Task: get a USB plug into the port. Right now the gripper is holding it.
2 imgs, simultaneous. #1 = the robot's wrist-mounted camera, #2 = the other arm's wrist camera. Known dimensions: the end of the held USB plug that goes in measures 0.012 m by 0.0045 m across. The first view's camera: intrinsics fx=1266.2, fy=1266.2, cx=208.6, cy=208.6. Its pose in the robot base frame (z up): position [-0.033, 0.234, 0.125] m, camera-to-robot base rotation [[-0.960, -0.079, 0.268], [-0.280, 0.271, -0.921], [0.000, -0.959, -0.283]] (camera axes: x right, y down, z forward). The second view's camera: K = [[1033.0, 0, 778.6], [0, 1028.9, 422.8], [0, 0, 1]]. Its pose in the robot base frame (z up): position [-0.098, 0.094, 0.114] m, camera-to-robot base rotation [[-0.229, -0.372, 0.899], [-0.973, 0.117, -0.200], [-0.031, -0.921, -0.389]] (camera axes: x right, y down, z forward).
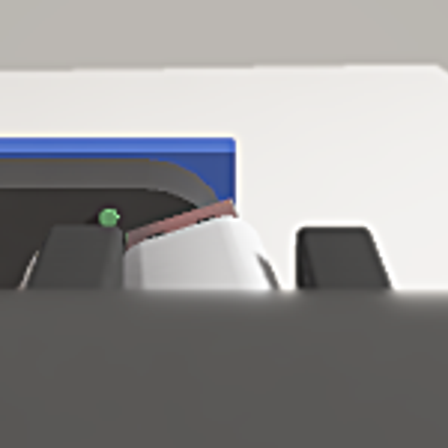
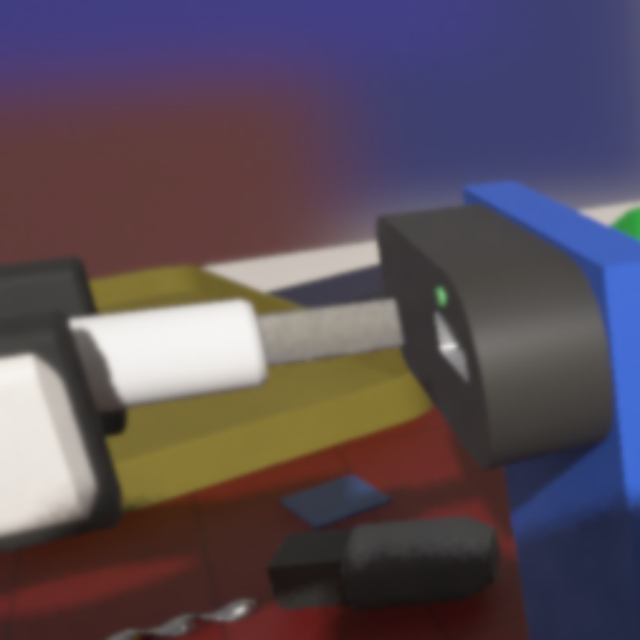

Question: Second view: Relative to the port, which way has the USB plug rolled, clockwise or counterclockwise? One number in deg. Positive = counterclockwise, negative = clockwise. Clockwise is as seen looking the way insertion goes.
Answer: 17
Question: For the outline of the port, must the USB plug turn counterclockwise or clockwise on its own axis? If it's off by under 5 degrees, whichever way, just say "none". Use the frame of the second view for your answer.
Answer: clockwise
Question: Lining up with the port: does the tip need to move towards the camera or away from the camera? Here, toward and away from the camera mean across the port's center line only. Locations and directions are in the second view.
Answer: away
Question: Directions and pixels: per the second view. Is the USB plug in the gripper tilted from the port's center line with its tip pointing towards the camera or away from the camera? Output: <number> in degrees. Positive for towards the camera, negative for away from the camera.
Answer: -5
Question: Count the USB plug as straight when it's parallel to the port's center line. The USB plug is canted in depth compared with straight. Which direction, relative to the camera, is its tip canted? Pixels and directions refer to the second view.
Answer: Away from the camera
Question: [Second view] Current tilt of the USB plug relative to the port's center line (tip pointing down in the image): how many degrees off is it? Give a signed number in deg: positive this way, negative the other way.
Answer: 2
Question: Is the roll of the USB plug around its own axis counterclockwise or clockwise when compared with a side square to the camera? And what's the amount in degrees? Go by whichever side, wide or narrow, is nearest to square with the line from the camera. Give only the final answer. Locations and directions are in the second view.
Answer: 2 degrees counterclockwise
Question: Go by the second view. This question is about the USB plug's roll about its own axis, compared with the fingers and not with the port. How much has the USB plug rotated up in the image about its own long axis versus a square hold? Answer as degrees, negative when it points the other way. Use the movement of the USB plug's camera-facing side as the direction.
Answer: 17
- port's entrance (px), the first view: (109, 262)
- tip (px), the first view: (184, 234)
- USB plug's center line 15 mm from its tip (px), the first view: (192, 273)
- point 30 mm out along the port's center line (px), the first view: (84, 369)
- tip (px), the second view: (387, 326)
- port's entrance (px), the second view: (450, 344)
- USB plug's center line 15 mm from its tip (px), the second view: (216, 349)
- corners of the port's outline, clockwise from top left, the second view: (434, 308), (461, 336), (468, 383), (441, 351)
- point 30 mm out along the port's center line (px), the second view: (138, 400)
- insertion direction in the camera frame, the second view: [0.87, -0.22, 0.44]
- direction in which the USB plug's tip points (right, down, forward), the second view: [0.83, -0.19, 0.52]
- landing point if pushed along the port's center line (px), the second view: (462, 313)
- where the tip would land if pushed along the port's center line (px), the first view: (185, 214)
